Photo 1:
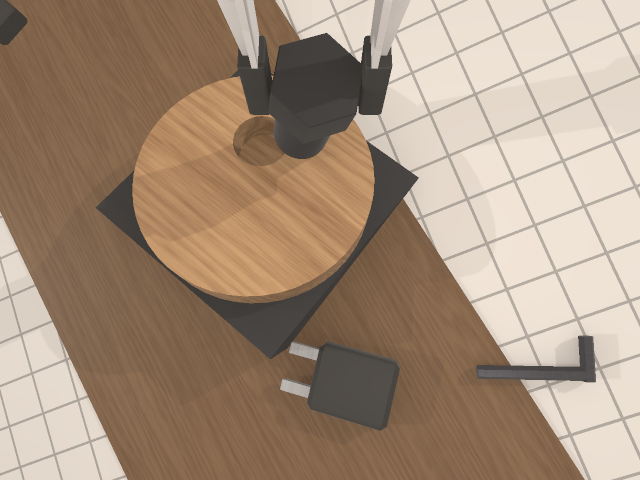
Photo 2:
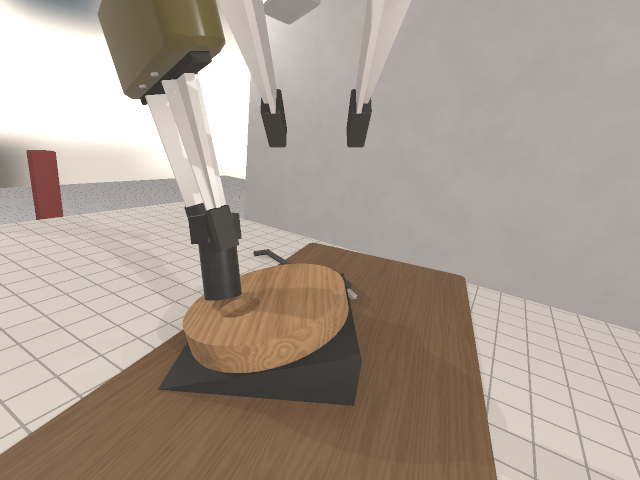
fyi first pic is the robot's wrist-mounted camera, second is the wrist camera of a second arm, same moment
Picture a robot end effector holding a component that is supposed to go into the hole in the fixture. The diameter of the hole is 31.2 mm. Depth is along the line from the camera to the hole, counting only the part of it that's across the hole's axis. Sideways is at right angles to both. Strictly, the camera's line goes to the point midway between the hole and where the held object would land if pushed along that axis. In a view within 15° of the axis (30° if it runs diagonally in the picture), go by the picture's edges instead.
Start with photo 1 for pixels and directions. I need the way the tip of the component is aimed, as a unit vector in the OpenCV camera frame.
[-0.14, 0.08, 0.99]
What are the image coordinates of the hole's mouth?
(261, 140)
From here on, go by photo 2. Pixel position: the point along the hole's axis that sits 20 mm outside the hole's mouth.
(233, 283)
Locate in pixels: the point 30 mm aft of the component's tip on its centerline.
(219, 260)
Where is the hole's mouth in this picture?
(239, 306)
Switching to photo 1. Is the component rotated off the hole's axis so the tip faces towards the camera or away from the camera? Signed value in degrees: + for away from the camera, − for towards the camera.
14
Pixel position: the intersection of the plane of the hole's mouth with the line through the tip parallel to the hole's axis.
(301, 136)
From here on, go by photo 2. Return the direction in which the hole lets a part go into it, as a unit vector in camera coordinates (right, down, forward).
[0.18, 0.94, 0.30]
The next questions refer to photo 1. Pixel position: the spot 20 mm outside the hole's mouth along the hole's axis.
(256, 120)
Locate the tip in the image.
(300, 132)
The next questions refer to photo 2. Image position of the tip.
(223, 296)
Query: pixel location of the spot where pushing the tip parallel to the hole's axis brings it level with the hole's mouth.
(225, 300)
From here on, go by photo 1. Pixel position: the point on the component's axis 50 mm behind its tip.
(312, 96)
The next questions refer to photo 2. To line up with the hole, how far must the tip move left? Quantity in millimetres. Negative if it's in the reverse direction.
-9.7
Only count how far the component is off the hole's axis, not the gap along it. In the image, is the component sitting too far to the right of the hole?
No
